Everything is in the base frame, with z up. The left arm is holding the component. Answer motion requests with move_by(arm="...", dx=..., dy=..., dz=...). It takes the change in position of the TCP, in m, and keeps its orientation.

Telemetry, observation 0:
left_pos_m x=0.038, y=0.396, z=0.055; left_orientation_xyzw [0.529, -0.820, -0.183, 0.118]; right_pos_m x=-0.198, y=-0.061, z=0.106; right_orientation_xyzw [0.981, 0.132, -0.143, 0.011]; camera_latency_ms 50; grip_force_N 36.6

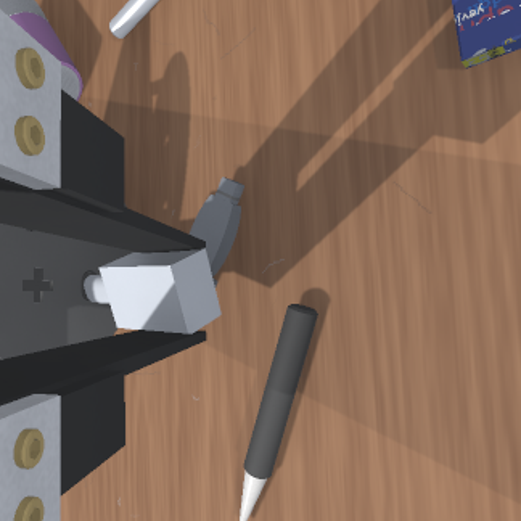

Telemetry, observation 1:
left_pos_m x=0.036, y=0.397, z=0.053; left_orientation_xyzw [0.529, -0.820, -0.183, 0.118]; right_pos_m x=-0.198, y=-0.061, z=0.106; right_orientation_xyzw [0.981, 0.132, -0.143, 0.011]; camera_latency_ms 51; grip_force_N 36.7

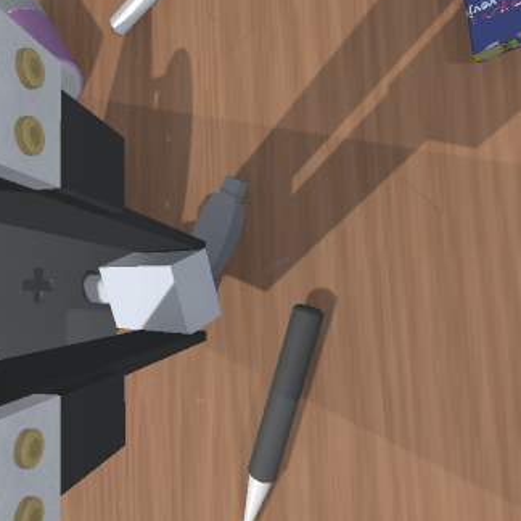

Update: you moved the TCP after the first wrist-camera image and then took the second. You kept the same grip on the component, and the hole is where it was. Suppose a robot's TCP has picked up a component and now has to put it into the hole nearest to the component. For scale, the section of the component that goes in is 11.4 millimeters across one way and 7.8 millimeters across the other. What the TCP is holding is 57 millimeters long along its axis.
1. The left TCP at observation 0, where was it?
x=0.038, y=0.396, z=0.055
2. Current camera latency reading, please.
51 ms
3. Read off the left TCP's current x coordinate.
0.036
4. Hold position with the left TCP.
move_by(arm="left", dx=0.000, dy=0.000, dz=0.000)
